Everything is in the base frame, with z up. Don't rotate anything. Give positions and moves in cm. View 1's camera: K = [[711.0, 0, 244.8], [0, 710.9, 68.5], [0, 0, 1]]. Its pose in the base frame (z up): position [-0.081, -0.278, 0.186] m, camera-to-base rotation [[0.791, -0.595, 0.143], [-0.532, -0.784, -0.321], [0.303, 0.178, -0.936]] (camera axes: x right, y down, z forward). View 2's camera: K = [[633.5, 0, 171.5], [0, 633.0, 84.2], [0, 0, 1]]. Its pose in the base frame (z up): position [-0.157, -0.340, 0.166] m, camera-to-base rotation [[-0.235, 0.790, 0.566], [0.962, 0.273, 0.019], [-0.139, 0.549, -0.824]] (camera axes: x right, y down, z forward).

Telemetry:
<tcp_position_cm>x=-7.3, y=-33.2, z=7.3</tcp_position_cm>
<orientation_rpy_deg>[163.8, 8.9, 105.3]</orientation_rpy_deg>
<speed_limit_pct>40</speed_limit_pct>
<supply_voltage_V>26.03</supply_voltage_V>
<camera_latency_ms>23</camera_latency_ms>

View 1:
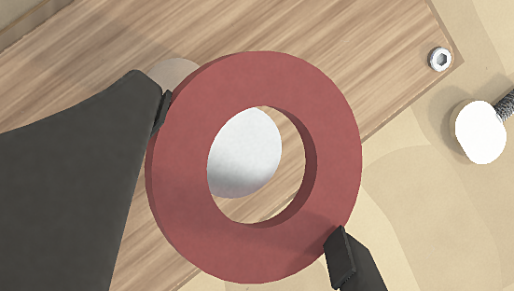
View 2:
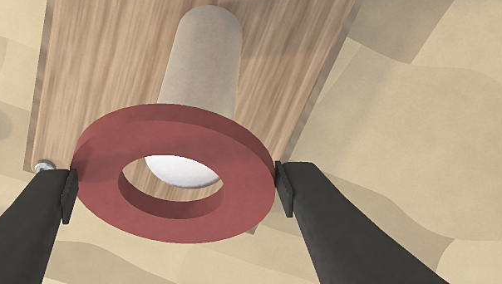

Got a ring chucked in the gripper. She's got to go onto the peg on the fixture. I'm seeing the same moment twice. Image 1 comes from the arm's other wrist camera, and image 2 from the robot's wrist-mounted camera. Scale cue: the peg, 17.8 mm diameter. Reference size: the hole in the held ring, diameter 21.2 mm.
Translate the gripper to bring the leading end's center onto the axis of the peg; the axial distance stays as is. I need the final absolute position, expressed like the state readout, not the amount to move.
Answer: x=-7.4, y=-33.0, z=7.3

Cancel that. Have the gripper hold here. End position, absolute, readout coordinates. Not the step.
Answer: x=-7.3, y=-33.2, z=7.3

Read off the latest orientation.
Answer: [163.8, 8.9, 105.3]
